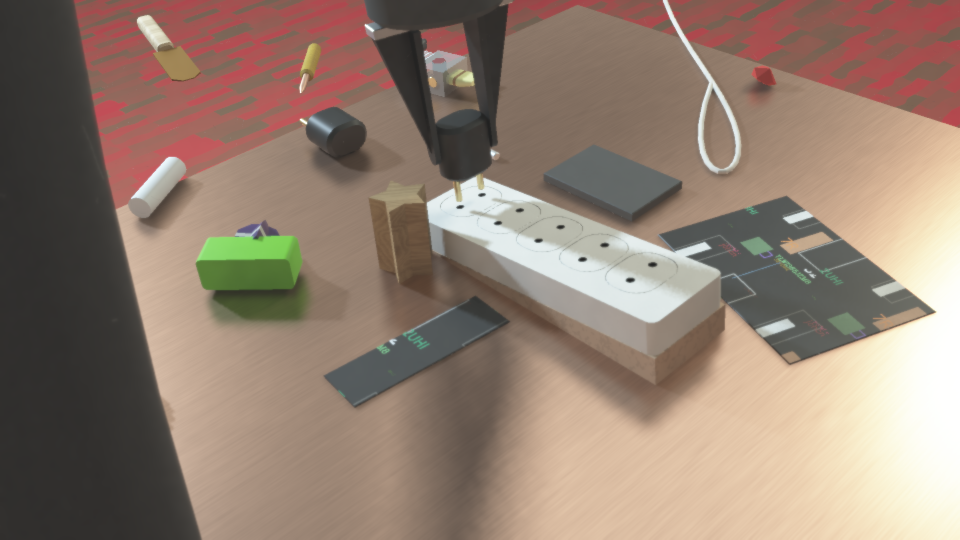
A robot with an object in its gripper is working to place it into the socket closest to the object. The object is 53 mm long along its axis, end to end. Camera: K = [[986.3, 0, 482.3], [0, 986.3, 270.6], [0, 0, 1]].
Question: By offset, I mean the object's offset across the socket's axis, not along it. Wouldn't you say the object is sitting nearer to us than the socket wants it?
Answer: Yes
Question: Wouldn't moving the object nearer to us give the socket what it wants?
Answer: No
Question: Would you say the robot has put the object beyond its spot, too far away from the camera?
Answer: No
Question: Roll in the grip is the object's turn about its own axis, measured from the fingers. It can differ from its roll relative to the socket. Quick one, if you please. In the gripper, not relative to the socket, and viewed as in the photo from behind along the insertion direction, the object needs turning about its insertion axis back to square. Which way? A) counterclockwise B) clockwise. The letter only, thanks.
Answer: B
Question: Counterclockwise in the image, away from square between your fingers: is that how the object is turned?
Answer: Yes
